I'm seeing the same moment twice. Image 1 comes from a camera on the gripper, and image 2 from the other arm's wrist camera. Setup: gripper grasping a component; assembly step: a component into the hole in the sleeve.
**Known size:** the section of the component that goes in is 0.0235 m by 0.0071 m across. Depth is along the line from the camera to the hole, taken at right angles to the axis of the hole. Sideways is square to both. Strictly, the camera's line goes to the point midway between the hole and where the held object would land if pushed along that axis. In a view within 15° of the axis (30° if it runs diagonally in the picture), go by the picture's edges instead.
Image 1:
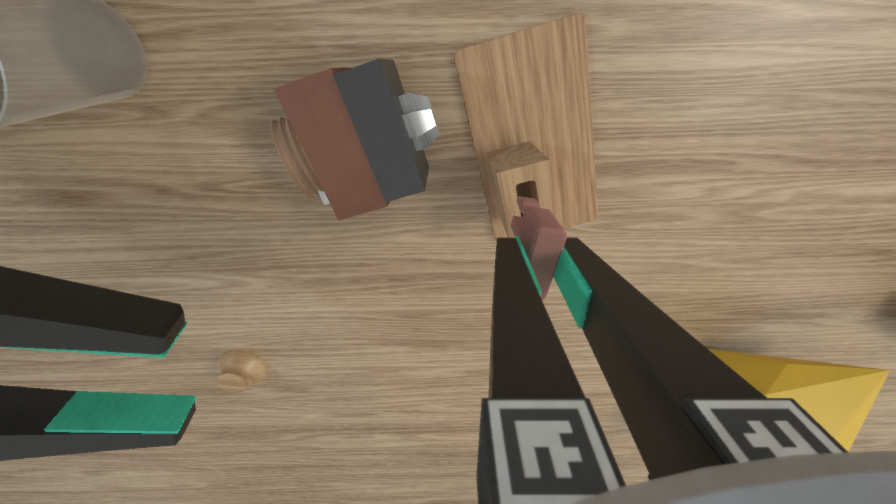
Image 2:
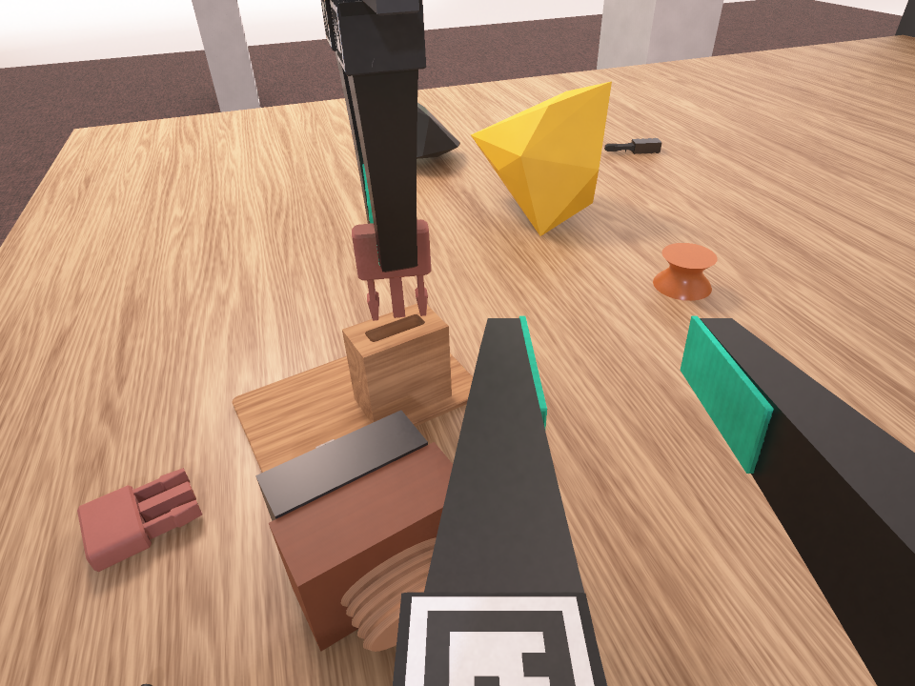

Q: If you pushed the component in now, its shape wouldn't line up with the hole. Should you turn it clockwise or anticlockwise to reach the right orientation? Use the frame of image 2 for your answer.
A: Turn it anticlockwise.
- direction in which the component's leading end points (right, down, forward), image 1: [0.00, -0.48, 0.88]
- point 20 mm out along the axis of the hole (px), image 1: x=540, y=227
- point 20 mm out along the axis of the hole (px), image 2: x=390, y=287
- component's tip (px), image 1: x=519, y=221
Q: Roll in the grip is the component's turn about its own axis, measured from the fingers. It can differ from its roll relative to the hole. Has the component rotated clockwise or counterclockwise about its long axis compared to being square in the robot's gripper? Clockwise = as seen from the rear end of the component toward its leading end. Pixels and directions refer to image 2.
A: clockwise
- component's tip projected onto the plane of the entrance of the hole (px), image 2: x=401, y=335
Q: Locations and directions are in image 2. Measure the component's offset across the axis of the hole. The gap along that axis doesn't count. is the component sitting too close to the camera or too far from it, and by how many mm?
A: too close to the camera, 6 mm
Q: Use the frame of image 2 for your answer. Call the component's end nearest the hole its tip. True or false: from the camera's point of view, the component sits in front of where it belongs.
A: True
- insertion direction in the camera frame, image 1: [0.00, -0.48, 0.88]
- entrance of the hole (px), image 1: x=529, y=208
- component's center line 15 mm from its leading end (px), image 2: x=395, y=280
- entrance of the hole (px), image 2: x=395, y=327
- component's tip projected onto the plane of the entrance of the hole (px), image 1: x=515, y=211
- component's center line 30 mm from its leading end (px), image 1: x=536, y=256
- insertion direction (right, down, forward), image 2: [0.03, 0.79, 0.61]
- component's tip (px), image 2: x=399, y=313
